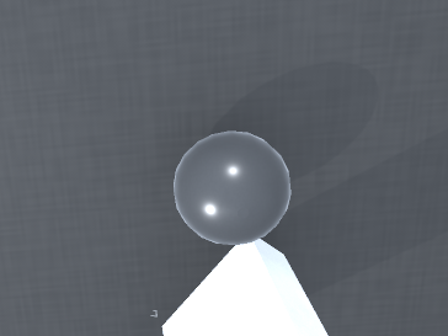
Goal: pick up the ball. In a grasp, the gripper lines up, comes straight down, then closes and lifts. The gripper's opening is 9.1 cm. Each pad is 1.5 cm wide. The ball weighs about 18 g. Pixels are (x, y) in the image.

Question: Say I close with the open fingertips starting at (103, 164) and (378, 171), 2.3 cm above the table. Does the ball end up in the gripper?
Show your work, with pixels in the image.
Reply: Way in: clear.
The fingers overlap it by 1.6 cm from their tips.
Width at the pads: 3.7 cm
Once gripped, the pads press on it about 10° from head-on.
Weight: about 18 g
Center of mass: (231, 188), 0.9 cm horizontally from the middle of where it's gripped
The pads can hold that.
Answer: Yes.
